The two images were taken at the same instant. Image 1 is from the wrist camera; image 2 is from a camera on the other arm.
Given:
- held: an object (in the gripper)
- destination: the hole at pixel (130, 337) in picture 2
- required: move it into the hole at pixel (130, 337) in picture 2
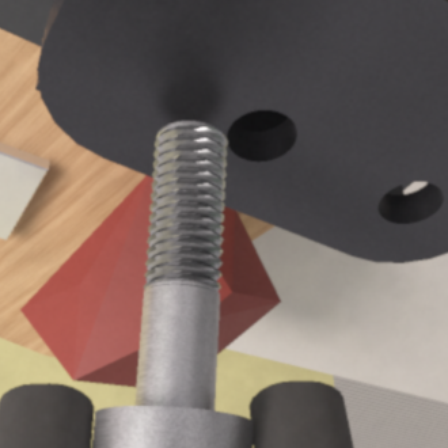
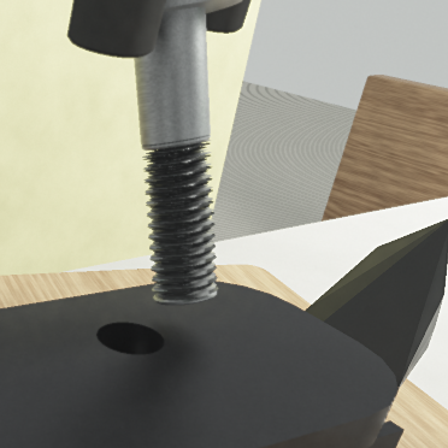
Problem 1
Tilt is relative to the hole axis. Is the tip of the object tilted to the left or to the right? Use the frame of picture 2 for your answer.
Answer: The tip is tilted to the right.
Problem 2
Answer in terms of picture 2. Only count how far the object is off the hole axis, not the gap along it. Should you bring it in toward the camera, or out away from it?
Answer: In toward the camera
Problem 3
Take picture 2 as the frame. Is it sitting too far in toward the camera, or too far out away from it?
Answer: Too far out away from it
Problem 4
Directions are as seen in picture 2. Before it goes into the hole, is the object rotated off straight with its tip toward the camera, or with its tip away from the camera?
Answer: It's rotated with its tip toward the camera.
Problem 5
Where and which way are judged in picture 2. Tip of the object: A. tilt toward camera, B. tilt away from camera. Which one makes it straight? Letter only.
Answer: B
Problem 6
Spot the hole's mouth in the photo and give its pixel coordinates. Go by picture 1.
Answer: [261, 136]
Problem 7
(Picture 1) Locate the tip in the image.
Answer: [191, 138]
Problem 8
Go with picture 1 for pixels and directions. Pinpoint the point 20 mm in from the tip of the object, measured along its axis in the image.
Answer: [184, 251]
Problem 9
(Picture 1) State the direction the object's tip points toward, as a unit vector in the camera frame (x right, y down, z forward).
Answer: [0.06, -0.94, 0.32]
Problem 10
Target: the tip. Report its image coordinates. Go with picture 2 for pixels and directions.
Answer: [185, 297]
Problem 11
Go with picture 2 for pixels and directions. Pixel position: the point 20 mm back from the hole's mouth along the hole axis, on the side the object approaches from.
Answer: [149, 229]
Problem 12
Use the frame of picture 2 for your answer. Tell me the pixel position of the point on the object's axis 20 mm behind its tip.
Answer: [178, 184]
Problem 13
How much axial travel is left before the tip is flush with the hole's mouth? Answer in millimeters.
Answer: 5.0 mm
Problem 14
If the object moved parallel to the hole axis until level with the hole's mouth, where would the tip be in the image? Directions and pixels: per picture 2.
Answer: [179, 321]
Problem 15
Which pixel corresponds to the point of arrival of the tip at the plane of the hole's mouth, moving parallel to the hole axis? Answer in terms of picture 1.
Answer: [191, 117]
